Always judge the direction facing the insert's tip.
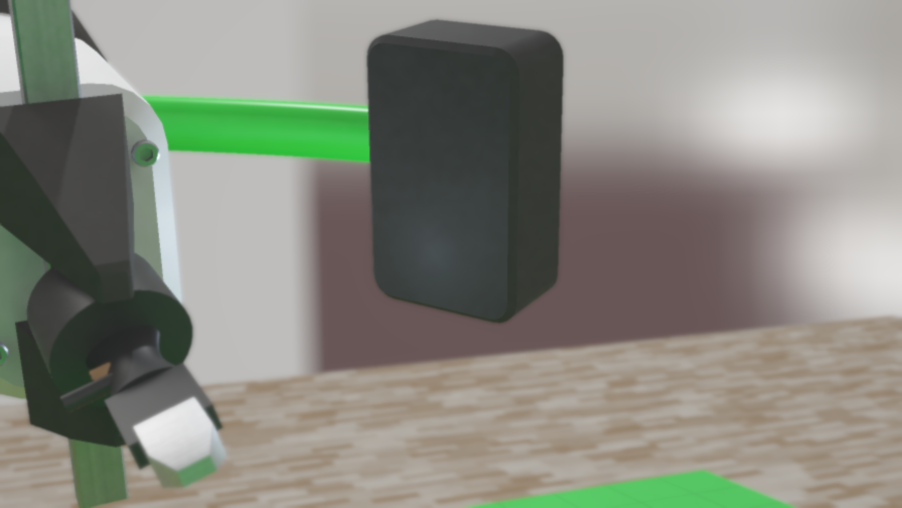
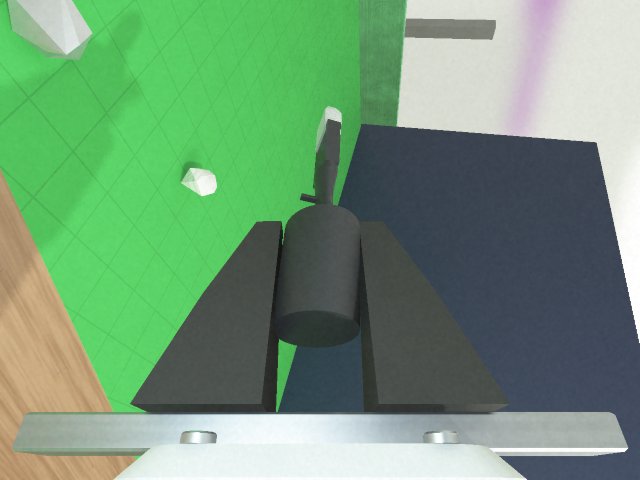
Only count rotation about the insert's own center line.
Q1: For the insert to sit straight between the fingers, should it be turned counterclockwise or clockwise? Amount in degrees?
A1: clockwise, 16 degrees
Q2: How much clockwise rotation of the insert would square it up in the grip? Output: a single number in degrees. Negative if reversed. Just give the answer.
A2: 16
